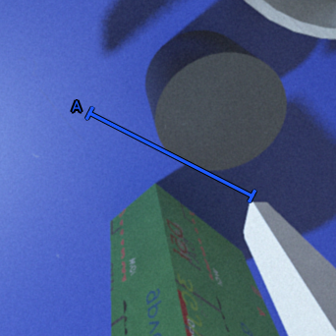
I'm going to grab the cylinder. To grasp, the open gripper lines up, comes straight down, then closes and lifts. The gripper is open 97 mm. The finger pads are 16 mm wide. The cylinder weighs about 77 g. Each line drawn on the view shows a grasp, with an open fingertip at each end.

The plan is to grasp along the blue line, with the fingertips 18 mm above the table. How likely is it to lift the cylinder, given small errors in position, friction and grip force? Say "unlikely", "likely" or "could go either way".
unlikely
